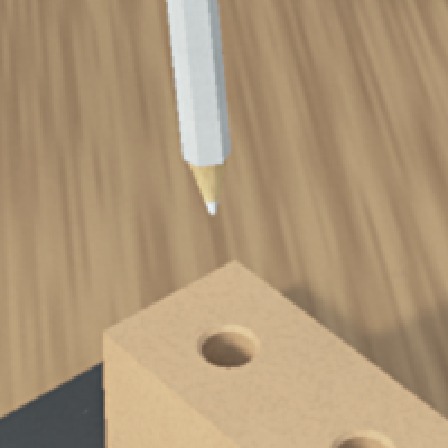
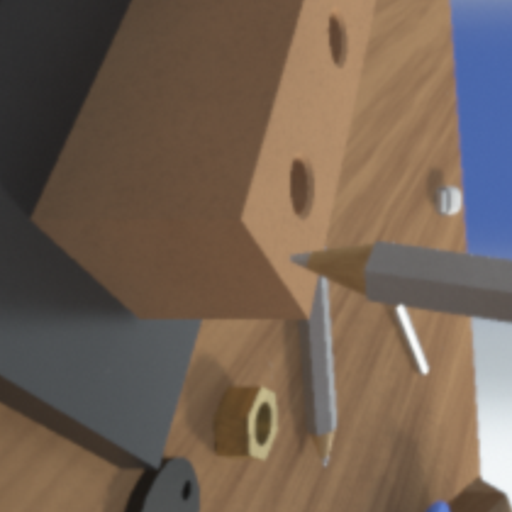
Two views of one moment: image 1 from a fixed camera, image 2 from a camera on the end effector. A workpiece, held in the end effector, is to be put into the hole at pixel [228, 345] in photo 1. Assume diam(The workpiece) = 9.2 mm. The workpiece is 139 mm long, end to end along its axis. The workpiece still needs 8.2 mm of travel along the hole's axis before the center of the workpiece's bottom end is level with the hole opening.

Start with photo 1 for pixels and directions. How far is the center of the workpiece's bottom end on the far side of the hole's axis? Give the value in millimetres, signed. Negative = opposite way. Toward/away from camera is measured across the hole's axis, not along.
28.8

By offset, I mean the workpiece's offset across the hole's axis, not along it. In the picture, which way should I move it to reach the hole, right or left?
right

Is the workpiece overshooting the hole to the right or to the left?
left

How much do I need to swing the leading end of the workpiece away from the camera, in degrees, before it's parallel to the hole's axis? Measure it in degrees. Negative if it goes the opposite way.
9.0

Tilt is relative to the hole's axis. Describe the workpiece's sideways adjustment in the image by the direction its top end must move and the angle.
Right, 5.1°

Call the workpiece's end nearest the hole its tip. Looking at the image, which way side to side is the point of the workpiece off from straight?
Right

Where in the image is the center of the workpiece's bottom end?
(213, 213)

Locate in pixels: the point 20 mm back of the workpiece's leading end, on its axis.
(204, 120)

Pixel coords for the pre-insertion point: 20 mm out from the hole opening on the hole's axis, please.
(229, 261)

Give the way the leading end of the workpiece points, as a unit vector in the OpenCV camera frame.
[0.07, 0.90, 0.42]

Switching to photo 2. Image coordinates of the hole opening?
(302, 186)

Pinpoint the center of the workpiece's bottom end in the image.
(291, 258)

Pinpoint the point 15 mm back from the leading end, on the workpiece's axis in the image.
(394, 273)

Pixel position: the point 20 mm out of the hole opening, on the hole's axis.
(417, 185)

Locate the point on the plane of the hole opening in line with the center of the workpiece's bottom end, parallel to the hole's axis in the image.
(232, 258)

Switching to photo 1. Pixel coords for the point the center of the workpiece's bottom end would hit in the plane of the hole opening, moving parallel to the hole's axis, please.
(213, 246)

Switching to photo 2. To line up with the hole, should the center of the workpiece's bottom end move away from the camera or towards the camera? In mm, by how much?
26.8 mm away
